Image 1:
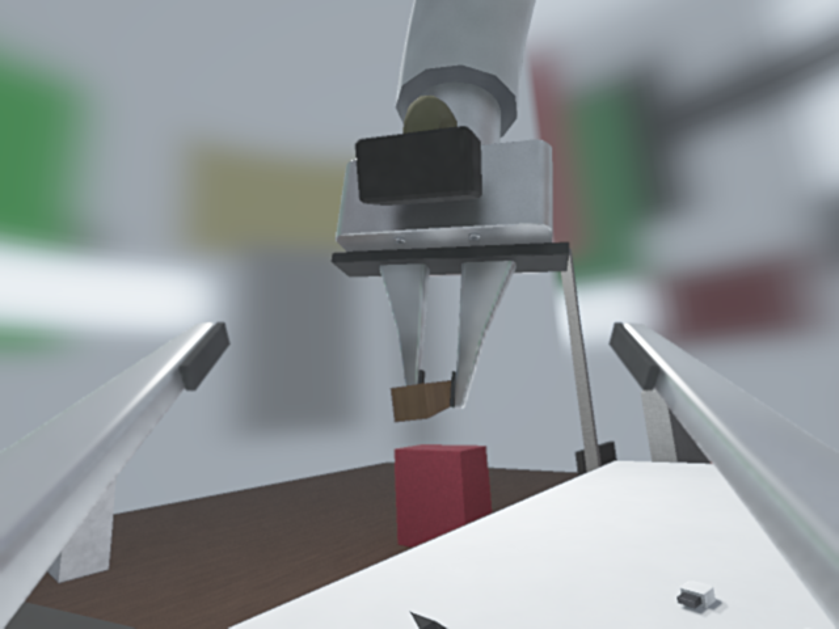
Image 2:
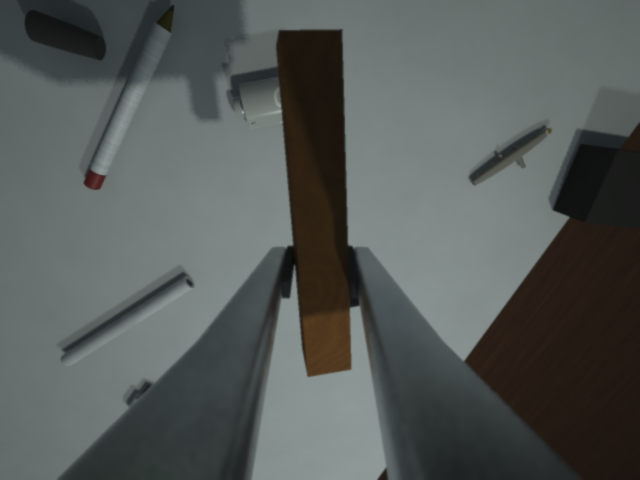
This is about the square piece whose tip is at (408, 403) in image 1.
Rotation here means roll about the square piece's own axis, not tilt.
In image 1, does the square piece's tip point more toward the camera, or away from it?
Toward
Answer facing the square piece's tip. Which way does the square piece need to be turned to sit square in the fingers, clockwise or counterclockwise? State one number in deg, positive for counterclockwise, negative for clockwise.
-10
